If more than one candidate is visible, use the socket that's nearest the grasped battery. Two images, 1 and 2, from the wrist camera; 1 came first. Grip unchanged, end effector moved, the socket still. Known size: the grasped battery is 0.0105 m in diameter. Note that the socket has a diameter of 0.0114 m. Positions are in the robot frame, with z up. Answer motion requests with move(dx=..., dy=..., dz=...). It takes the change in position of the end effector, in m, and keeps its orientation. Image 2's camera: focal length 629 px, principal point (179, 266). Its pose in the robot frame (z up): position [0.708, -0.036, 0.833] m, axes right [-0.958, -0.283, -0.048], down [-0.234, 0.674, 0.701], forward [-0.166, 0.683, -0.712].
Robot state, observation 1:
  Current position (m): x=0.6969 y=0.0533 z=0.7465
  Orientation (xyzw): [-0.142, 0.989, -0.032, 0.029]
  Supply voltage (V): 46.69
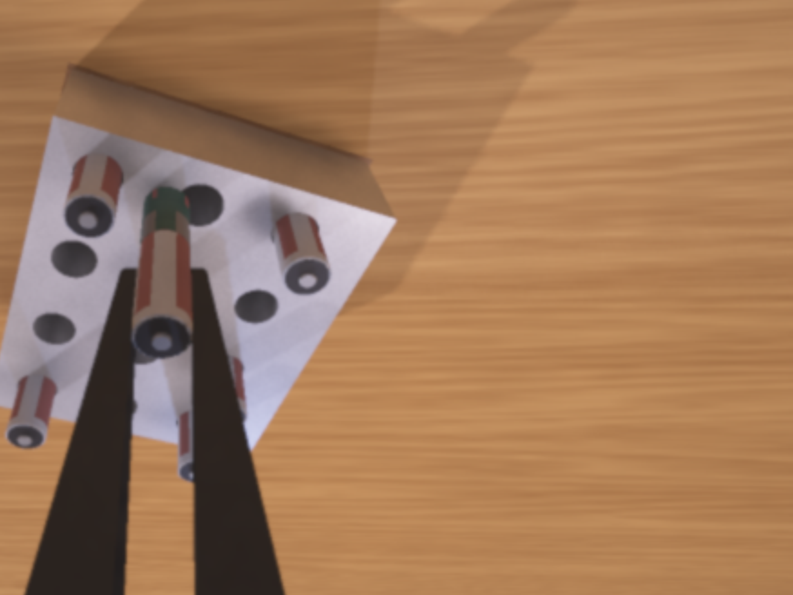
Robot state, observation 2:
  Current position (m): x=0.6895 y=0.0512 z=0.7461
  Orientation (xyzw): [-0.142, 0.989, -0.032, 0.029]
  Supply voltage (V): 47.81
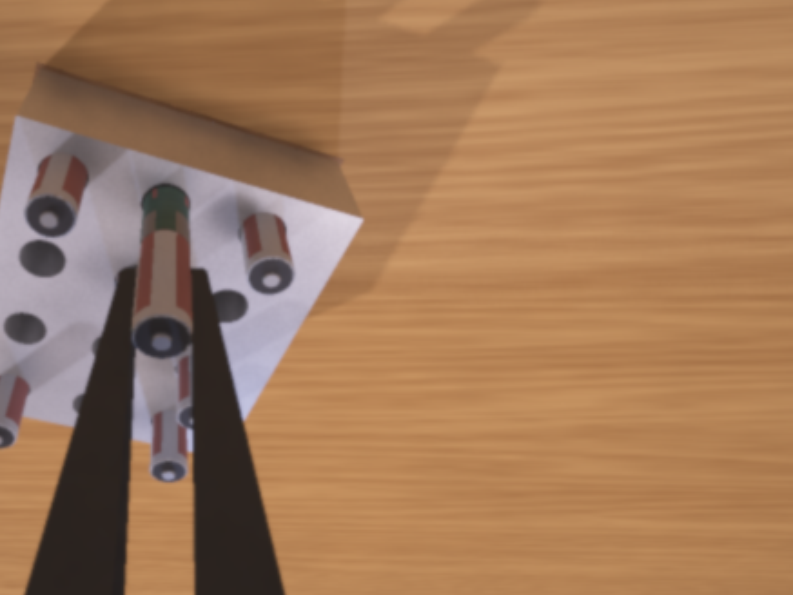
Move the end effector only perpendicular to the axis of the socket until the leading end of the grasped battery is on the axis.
move(dx=0.0001, dy=0.0000, dz=0.0000)
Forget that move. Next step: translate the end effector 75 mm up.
move(dx=0.0000, dy=0.0000, dz=0.0750)
